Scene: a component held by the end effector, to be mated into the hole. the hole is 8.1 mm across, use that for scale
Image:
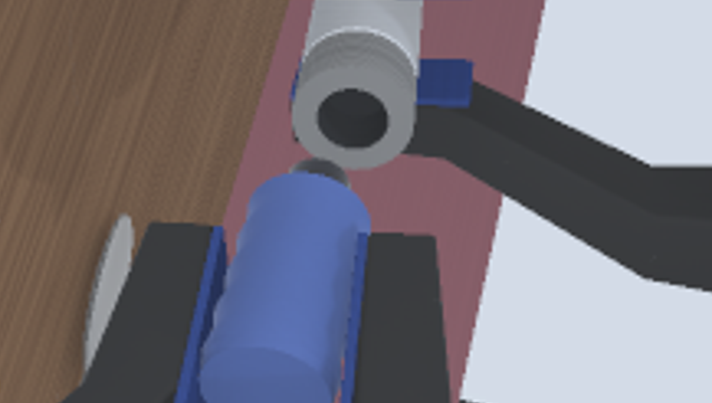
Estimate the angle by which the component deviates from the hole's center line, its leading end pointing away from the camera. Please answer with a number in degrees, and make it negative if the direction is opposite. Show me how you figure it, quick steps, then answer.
If it were straight, the component would be seen about 38° from end-on
It's seen about 40° from end-on
Its back end leans 40 - 38 = 2° away from the camera, so its leading end points toward the camera
Final answer: -2
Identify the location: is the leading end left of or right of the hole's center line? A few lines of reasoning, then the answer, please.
Leading end at (318, 182), hole at (352, 119)
Gap along the axis ≈ 9.4 mm
Pushed straight in, it lands at (327, 133)
Its miss has a component of 23.3 px left
Scale that way ≈ 8.62 px/mm
Offset = 23.3 / 8.62 = 2.7 mm
Final answer: Left
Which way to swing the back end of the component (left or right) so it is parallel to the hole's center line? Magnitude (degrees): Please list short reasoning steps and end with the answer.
Leading end at (318, 182)
30 mm back along its center line: (266, 385)
If it were straight, that would be at (286, 380)
The difference has a component of 19.0 px left
At about 10.86 px/mm, that's 19.0 / 10.86 = 1.7 mm
Its back end leans asin(1.7 / 30) = 3° that way, so its leading end points right
Final answer: Right, 3°
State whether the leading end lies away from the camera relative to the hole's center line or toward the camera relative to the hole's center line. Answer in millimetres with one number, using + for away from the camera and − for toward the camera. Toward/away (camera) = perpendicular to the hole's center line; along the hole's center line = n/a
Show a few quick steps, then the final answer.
Leading end at (318, 182), hole at (352, 119)
Gap along the axis ≈ 9.4 mm
Pushed straight in, it lands at (327, 133)
Its miss has a component of 17.6 px away from the camera
Scale that way ≈ 7.15 px/mm
Offset = 17.6 / 7.15 = 2.5 mm
Final answer: 2.5
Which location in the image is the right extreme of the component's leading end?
(350, 188)
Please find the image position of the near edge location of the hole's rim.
(357, 90)
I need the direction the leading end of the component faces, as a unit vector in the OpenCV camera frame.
[0.15, -0.70, 0.70]
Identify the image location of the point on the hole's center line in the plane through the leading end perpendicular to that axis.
(345, 168)
